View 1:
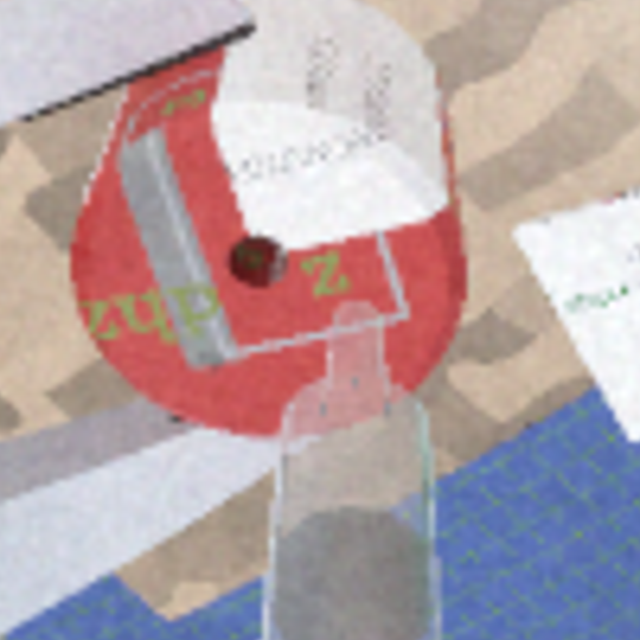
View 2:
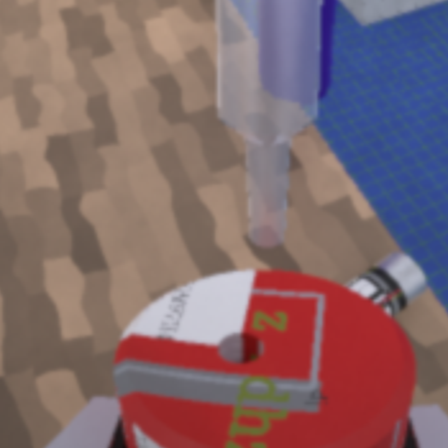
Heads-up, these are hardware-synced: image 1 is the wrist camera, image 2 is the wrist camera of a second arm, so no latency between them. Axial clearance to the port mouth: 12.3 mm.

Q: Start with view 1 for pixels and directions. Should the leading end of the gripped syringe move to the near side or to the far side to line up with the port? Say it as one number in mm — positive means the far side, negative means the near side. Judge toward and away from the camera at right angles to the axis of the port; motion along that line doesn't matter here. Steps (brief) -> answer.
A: View 1: tip at (356,321), port at (258,261)
View 2: tip at (267,237), port at (240,347)
Let g be the gap along the axis, d the offset away from view 1's camera, and s the offset to the right in view 1
s ≈ 9.6 mm
In view 1 it looks 4.4 mm out along the axis: 0.47 g + 0.88 d - 0.05 s = 4.4
In view 2 it looks 14.9 mm out along the axis: 0.7 g - 0.35 d + 0.62 s = 14.9
Solving: g = 12.3 mm, d = -1.0 mm
Answer: 1.0

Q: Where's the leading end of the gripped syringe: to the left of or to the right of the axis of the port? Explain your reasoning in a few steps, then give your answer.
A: Tip at (356,321), port at (258,261)
Gap along the axis ≈ 12.3 mm
Pushed straight in, it lands at (357,260)
Its miss has a component of 99.2 px right
Scale that way ≈ 10.38 px/mm
Offset = 99.2 / 10.38 = 9.6 mm
Answer: right
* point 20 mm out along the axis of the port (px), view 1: (244,364)
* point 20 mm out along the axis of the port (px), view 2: (237,229)
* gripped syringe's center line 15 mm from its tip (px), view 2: (267,139)
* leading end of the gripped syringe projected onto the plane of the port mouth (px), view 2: (267,304)

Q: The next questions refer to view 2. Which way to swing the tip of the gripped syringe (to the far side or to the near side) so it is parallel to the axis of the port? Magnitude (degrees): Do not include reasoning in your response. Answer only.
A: 0 degrees

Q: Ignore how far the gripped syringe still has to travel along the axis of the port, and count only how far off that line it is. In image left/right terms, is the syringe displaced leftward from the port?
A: No

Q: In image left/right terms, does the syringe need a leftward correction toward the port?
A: Yes
